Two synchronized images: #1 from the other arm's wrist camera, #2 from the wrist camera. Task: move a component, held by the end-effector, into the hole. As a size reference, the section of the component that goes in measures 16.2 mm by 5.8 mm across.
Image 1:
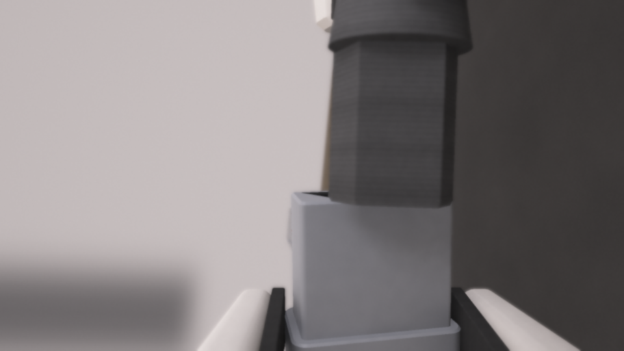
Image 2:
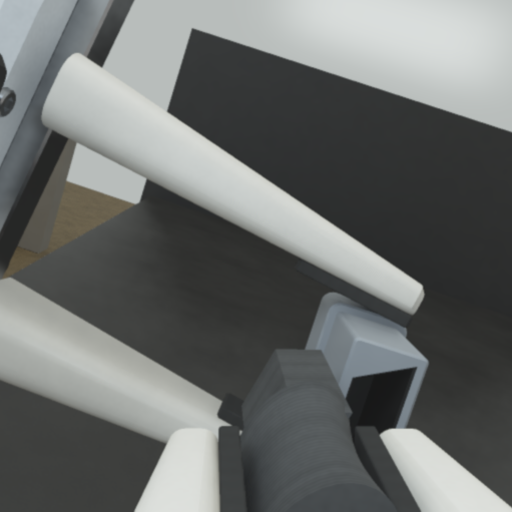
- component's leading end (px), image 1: (393, 205)
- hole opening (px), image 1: (368, 193)
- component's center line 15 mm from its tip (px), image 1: (397, 84)
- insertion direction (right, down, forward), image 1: [0.01, 0.99, 0.10]
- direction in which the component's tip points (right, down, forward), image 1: [-0.03, 1.00, 0.01]
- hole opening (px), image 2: (367, 422)
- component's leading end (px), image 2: (275, 385)
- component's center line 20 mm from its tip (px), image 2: (291, 449)
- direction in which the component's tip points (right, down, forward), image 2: [0.00, -0.17, 0.99]
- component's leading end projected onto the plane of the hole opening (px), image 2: (275, 383)
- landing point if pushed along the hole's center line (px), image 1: (393, 210)

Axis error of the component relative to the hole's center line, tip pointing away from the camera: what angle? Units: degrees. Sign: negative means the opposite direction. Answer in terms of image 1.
-6

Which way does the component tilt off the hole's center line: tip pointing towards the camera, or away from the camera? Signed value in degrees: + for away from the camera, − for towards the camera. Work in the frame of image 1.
-6

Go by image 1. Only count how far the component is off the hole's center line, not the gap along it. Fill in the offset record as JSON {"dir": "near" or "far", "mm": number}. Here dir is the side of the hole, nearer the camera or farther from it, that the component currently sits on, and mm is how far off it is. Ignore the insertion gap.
{"dir": "near", "mm": 14.4}

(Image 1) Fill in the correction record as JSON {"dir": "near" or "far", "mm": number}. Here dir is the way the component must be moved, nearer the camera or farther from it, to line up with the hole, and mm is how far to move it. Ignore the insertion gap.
{"dir": "far", "mm": 14.4}

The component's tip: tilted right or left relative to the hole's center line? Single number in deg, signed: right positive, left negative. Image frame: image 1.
-2

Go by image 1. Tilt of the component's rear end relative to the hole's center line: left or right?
right

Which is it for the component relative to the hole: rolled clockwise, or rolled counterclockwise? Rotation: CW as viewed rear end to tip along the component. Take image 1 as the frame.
clockwise
